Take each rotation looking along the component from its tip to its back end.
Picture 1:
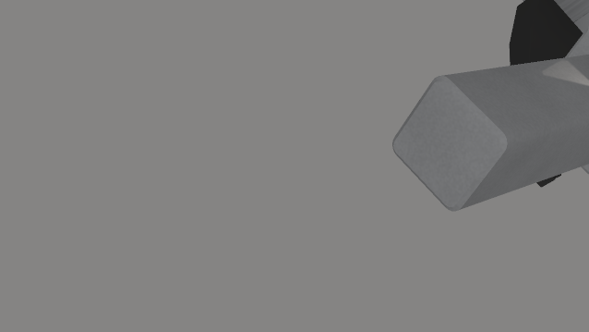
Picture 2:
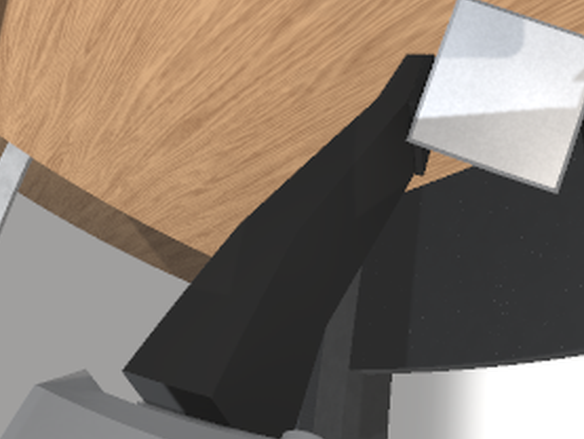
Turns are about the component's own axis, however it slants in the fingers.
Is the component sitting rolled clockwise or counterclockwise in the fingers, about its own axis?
Counterclockwise
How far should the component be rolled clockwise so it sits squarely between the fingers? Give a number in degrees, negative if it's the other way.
+18.9
